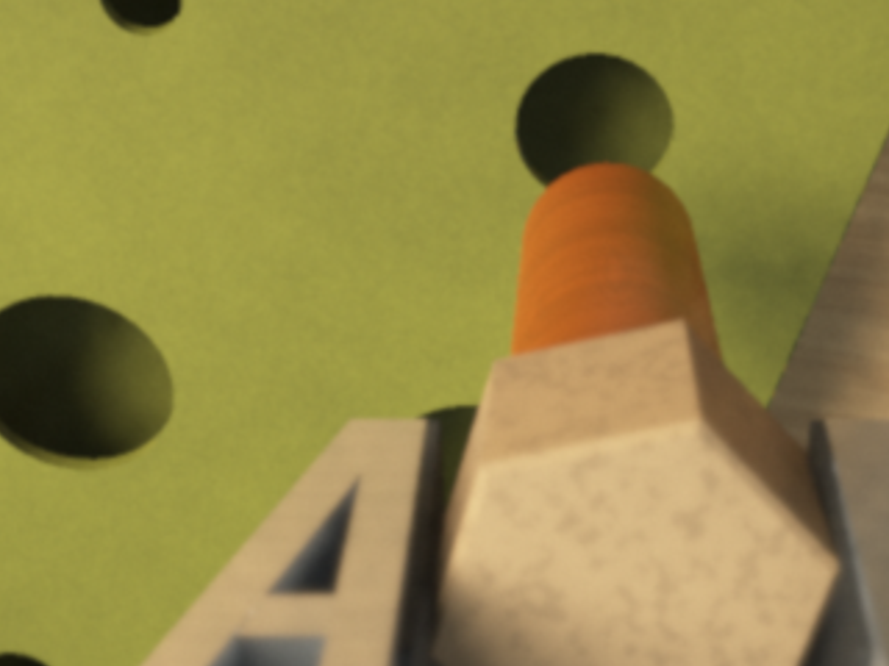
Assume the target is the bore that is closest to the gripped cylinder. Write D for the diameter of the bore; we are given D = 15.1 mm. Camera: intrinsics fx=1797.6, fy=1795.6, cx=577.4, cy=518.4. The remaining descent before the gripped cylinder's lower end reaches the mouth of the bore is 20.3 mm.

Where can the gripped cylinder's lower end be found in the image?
(608, 248)
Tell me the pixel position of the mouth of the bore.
(594, 129)
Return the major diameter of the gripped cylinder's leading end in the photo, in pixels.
173
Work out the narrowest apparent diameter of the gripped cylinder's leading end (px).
167
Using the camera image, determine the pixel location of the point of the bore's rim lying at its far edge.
(596, 203)
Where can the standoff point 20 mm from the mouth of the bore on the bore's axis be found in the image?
(596, 223)
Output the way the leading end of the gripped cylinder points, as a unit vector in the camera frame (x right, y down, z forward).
[0.00, -0.41, 0.91]
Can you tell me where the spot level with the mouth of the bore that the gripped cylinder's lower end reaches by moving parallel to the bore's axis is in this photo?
(605, 151)
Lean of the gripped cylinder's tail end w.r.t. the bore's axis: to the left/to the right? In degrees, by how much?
0.4° right
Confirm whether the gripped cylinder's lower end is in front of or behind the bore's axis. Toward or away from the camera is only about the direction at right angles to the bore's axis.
Behind
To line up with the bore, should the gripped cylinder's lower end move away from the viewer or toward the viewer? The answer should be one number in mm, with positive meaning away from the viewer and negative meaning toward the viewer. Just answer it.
-2.2
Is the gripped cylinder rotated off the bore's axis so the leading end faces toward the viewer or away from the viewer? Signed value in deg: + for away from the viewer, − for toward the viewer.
11.2
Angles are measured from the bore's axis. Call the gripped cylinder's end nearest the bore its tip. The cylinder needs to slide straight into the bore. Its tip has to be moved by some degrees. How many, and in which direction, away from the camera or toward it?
11.2 degrees, toward the camera.
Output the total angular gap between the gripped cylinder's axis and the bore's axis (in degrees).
11.2
